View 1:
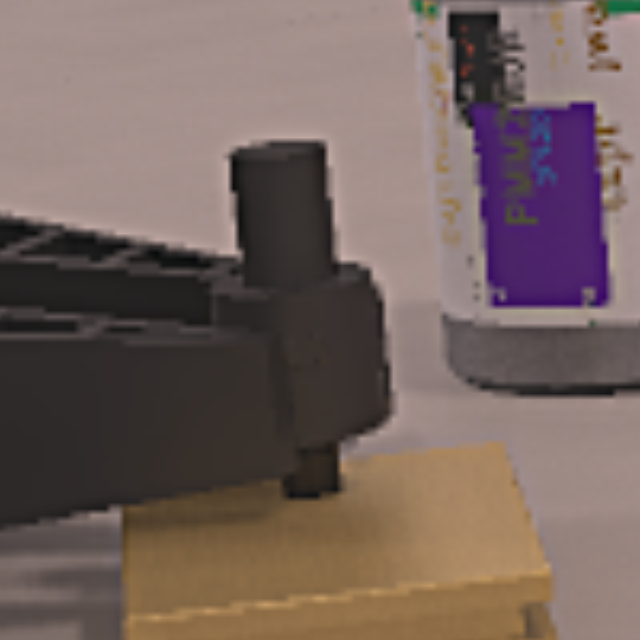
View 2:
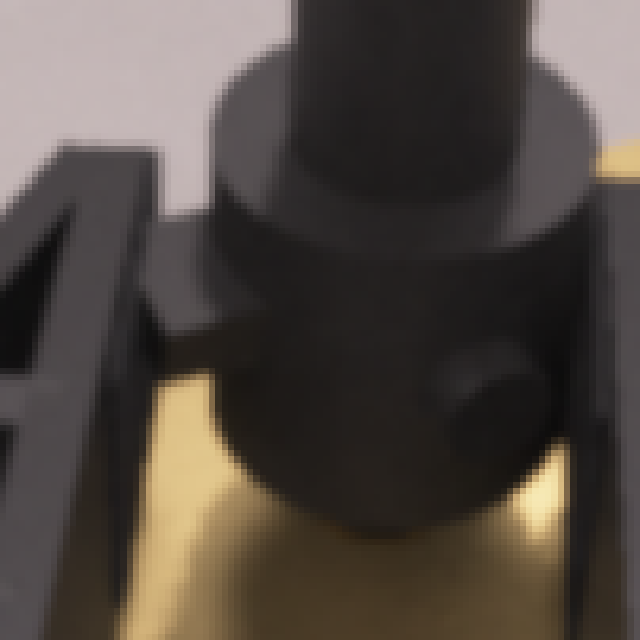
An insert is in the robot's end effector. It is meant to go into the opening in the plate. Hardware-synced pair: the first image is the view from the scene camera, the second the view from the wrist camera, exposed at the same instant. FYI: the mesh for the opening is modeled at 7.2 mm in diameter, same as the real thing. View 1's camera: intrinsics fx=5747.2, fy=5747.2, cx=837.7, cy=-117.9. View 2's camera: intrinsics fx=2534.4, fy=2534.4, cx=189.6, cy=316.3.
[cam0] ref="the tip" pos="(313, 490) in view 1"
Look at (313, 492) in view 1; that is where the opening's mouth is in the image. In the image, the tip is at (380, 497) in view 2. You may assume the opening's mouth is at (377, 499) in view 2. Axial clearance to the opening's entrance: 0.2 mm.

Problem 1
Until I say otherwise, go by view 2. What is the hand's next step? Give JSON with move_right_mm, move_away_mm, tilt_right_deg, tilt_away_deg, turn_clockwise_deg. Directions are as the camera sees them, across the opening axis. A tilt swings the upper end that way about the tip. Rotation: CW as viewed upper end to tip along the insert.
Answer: {"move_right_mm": -0.1, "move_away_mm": 0.0, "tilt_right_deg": -1, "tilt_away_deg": 0, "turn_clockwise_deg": 0}

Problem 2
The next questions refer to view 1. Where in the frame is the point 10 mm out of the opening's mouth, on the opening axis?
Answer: (305, 409)

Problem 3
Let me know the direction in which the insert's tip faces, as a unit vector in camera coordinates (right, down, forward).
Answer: [0.09, 0.99, 0.12]

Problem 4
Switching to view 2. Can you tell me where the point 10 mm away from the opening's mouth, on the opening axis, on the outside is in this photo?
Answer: (383, 368)

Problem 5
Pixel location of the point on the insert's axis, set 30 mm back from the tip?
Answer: (409, 58)

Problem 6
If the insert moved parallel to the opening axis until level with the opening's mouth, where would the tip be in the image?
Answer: (379, 499)

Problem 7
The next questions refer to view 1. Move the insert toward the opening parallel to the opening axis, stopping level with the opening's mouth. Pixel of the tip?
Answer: (313, 492)
